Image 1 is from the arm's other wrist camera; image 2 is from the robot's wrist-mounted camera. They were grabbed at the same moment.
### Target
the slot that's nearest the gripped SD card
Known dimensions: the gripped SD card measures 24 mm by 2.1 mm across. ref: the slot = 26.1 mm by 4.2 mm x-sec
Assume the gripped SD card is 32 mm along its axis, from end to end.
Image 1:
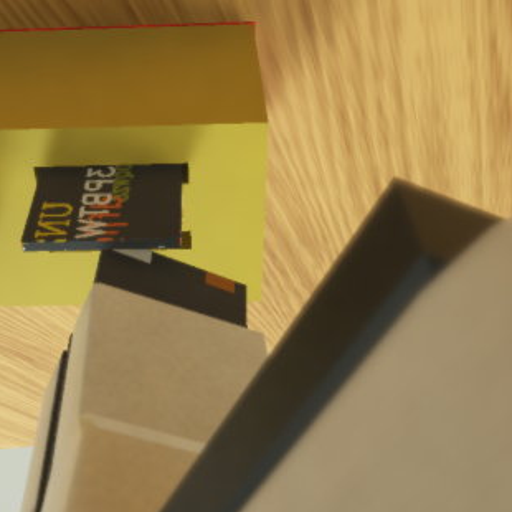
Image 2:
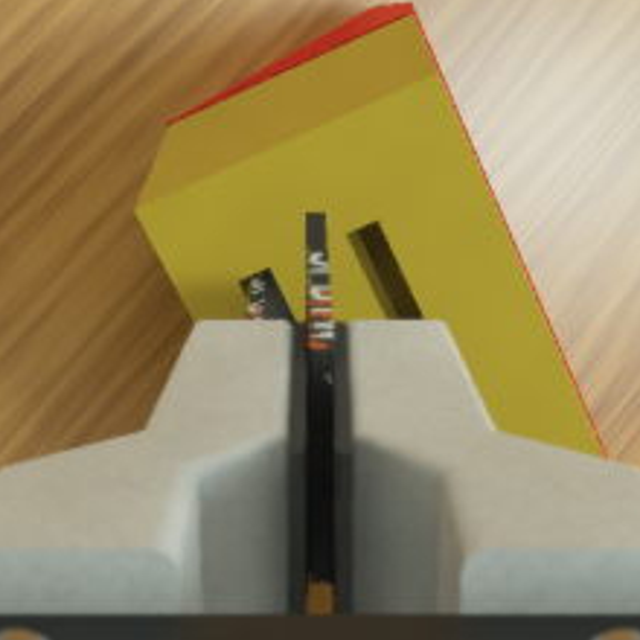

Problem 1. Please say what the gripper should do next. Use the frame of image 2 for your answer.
Tilt the gripped SD card's rear end 3 degrees toward the viewer, pivoting on its leading end. Turn it 25 degrees anticlockwise, as seen from its rear end. Move the gripped SD card 10.2 mm to the right and 7.8 mm away from the viewer. Then push it straight in.
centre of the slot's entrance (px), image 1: (119, 241)
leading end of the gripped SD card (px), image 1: (175, 264)
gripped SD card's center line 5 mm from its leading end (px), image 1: (173, 284)
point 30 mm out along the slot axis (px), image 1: (104, 363)
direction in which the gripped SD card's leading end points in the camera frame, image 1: [0.06, -0.63, 0.78]
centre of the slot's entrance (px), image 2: (405, 320)
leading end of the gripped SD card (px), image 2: (315, 315)
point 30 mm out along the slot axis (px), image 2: (424, 434)
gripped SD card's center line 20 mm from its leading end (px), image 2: (318, 404)
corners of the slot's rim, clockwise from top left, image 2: (345, 234), (378, 219), (463, 402), (431, 414)
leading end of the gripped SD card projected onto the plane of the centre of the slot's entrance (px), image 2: (315, 267)
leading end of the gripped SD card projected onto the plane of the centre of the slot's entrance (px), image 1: (177, 208)
